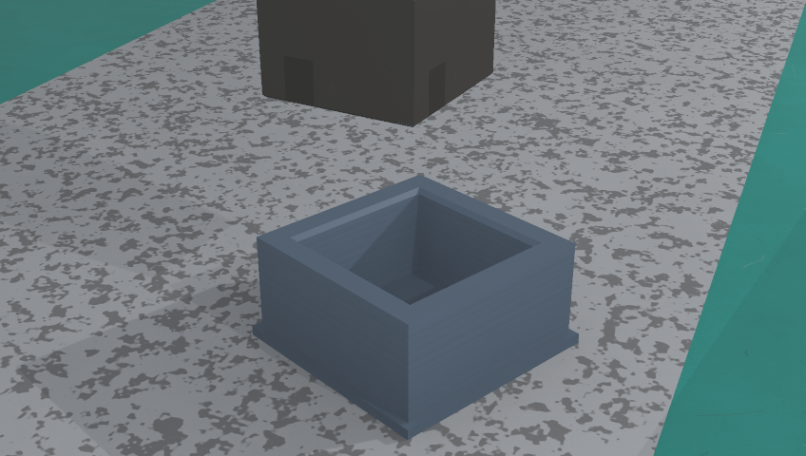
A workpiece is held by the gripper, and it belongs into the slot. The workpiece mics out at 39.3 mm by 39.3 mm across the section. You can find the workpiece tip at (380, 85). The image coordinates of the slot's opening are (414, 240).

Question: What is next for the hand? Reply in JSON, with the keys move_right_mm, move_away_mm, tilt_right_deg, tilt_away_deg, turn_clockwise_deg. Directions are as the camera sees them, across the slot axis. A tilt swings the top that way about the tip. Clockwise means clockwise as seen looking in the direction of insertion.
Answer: {"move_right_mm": 8.3, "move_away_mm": 7.3, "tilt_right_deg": 0, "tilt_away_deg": 0, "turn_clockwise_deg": 18}
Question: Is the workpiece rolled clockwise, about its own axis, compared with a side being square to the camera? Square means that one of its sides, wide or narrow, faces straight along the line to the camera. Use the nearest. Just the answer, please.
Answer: yes
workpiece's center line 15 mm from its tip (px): (379, 23)
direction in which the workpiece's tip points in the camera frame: [0.00, 0.89, 0.46]
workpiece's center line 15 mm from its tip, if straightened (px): (379, 23)
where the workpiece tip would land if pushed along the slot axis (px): (382, 253)
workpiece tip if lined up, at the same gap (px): (415, 75)
